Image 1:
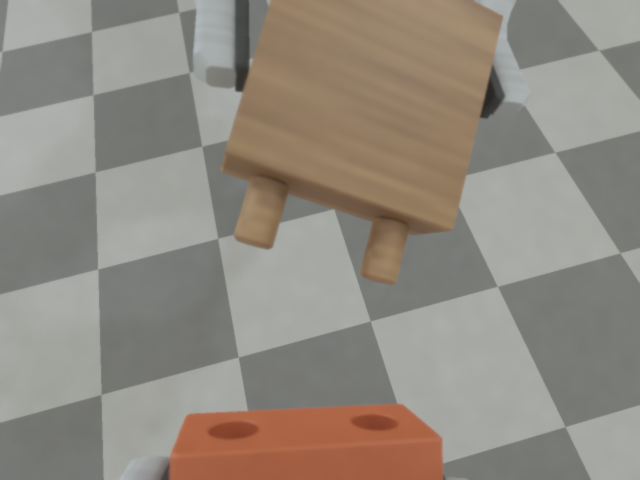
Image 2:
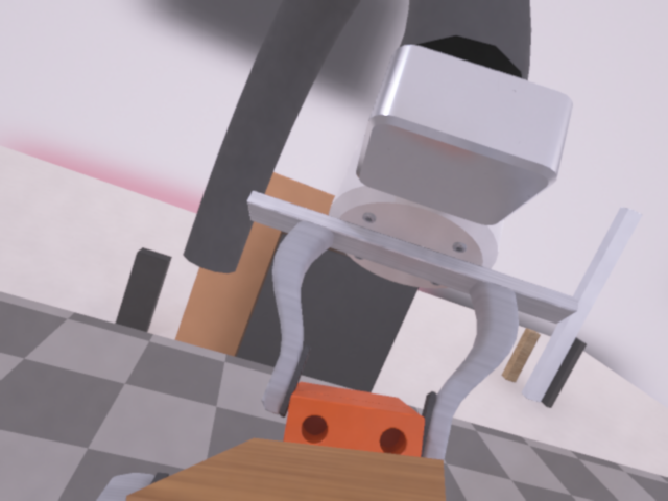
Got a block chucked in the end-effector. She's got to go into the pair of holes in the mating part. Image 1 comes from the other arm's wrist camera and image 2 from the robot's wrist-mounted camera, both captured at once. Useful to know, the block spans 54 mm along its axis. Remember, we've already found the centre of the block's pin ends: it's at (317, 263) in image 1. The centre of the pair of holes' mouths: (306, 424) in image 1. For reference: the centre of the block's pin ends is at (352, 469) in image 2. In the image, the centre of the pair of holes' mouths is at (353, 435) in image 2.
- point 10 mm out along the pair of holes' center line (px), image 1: (307, 363)
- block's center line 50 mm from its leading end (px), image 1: (386, 7)
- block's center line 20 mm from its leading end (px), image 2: (332, 495)
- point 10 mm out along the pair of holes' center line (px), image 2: (356, 444)
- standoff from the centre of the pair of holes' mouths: 26.7 mm
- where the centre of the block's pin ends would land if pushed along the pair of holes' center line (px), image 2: (346, 442)
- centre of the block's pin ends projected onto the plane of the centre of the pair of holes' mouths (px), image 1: (315, 419)

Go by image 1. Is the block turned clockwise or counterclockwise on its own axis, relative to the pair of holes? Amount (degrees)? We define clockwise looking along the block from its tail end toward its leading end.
counterclockwise, 6°

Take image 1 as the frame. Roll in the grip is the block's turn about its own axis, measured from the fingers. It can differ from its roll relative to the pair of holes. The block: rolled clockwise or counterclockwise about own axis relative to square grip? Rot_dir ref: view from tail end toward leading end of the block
counterclockwise

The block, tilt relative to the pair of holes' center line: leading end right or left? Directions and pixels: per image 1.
left

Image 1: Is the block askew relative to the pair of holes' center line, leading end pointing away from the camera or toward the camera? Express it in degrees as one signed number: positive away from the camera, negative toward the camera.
-3

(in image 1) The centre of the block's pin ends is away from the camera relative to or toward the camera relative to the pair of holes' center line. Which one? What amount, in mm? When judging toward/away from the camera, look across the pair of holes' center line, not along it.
away, 2.4 mm

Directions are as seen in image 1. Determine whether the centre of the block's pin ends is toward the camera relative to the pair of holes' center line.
no

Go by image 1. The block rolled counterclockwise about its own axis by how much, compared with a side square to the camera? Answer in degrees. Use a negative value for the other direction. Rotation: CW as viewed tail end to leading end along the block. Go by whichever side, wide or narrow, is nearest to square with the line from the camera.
15

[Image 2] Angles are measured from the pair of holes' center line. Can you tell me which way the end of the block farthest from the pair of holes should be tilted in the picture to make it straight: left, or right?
Right

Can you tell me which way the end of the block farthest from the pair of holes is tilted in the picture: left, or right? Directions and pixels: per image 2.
Left
